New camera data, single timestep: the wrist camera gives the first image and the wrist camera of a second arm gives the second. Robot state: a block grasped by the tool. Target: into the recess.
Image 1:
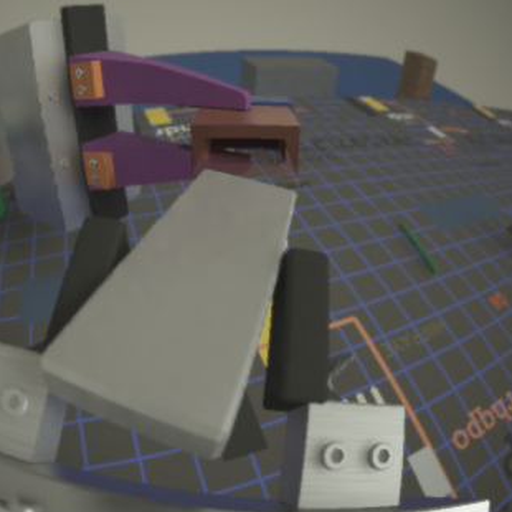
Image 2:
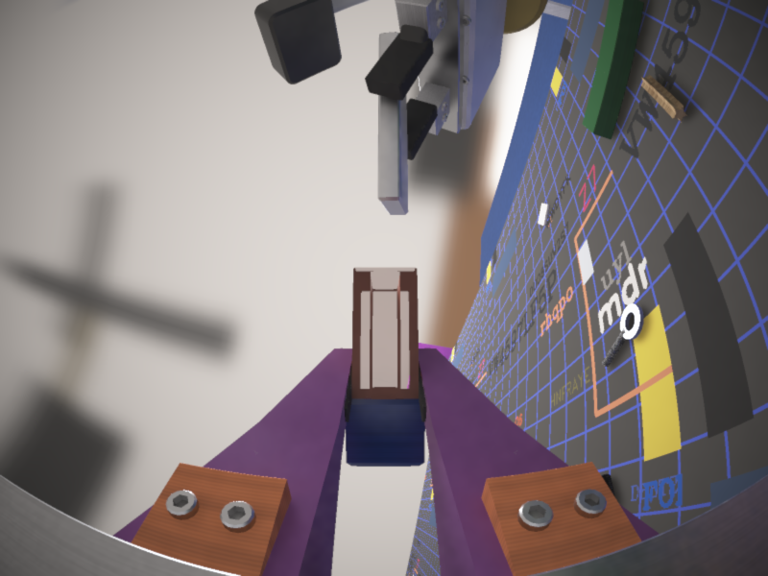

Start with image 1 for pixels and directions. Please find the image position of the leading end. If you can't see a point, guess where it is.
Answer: (247, 191)

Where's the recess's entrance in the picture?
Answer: (245, 151)

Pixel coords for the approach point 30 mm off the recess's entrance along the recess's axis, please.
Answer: (245, 186)

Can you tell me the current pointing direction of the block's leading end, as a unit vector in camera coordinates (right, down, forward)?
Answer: [0.35, -0.54, 0.76]

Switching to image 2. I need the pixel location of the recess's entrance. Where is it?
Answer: (385, 281)

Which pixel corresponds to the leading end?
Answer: (394, 208)

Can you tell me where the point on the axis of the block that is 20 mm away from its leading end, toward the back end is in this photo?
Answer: (394, 154)

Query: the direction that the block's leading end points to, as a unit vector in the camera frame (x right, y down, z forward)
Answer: [0.00, 1.00, -0.01]

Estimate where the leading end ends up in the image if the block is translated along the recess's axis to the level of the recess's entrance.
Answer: (394, 281)

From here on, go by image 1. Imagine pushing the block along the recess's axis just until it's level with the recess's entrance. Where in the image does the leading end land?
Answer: (246, 160)

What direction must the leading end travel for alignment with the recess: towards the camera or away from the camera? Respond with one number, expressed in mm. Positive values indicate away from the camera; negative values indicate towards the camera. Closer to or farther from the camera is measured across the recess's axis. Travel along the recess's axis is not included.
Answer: -3.2

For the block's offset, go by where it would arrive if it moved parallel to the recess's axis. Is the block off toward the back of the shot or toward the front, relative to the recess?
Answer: Toward the back

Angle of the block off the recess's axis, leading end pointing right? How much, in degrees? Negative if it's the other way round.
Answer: 12

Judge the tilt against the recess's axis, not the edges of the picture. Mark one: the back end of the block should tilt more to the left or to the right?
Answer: right

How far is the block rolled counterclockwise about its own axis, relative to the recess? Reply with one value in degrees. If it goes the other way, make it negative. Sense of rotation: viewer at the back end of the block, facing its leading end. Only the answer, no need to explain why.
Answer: -9

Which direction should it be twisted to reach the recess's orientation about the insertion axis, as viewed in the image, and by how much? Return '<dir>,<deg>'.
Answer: counterclockwise,9
